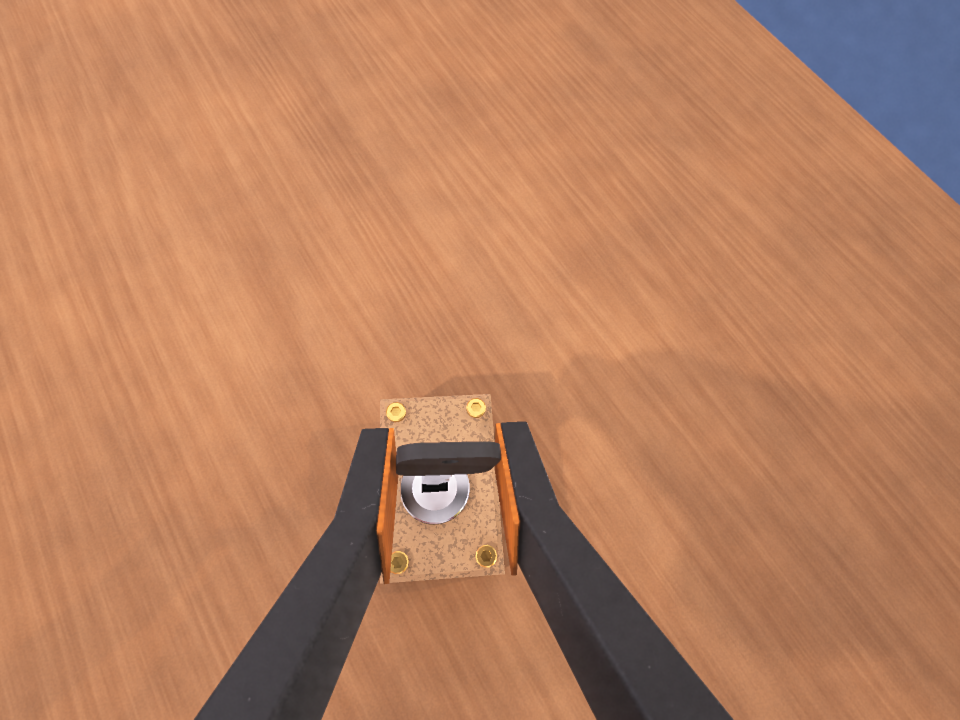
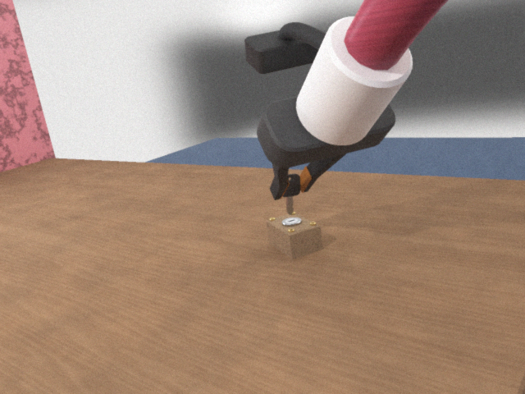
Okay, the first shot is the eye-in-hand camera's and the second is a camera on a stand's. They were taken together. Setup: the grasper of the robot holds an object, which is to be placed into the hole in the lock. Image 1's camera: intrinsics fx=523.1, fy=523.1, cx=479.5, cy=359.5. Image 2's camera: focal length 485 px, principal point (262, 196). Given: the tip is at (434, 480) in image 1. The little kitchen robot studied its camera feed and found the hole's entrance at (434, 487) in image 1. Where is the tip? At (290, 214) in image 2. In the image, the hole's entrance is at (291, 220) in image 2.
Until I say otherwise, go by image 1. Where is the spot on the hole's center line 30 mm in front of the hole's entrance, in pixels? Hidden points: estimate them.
(431, 471)
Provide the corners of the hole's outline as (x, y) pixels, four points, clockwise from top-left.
(421, 483), (447, 481), (448, 491), (421, 492)
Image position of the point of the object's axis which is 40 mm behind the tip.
(449, 453)
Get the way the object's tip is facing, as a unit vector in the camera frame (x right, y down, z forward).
[-0.17, 0.36, 0.92]
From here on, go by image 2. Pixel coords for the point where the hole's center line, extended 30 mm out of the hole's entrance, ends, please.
(288, 194)
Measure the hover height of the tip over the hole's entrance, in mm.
7.0 mm
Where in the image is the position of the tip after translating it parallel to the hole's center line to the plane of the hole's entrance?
(291, 220)
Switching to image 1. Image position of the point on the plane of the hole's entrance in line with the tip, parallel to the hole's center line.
(434, 483)
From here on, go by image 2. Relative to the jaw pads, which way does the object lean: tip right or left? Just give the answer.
Left
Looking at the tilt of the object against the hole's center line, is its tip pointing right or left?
Left
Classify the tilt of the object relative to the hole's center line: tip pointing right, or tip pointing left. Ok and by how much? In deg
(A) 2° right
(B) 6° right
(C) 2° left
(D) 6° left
D
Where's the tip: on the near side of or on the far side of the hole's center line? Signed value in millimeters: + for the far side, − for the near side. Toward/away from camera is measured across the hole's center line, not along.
1.0
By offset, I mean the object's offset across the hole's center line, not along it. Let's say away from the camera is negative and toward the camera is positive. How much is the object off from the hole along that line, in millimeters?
-1.0 mm
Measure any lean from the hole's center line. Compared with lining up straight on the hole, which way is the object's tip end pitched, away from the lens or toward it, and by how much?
Toward the lens, 3°
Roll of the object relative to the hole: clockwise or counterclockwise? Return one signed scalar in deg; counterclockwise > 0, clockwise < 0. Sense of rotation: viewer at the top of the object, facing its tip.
0
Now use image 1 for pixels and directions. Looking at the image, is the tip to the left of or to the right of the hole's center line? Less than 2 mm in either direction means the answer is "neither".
neither
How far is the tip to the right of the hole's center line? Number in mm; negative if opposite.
0.0
